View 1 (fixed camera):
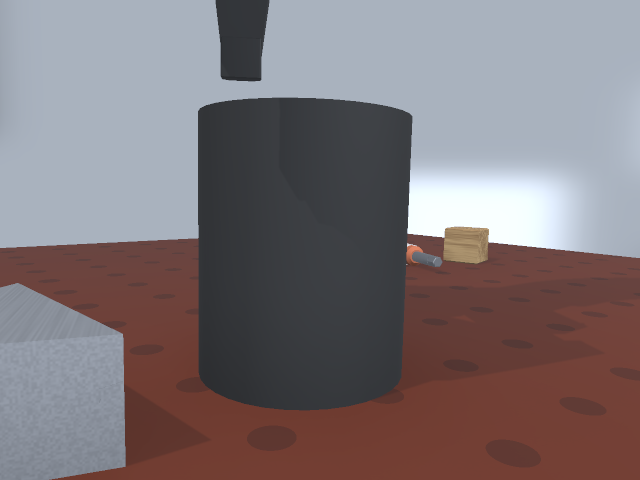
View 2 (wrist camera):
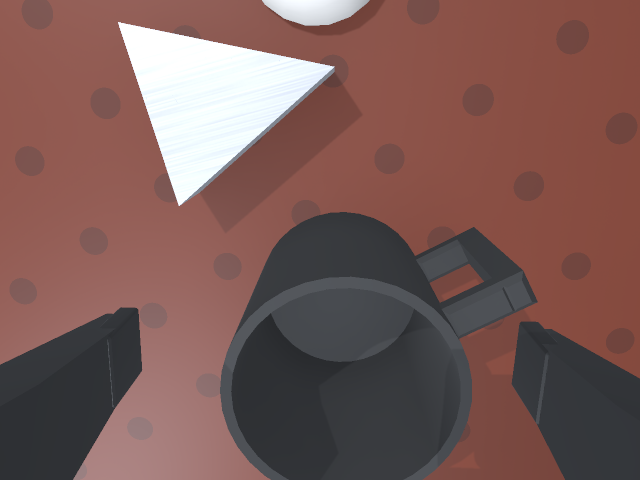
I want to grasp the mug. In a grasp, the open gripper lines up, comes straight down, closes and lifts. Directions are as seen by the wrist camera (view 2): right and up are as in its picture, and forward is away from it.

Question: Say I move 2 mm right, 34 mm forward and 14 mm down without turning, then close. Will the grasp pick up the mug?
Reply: Yes.

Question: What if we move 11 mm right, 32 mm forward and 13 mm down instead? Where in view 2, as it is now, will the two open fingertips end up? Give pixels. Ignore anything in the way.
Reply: (210, 361) and (511, 372)

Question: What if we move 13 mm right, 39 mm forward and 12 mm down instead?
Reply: (220, 352) and (510, 363)
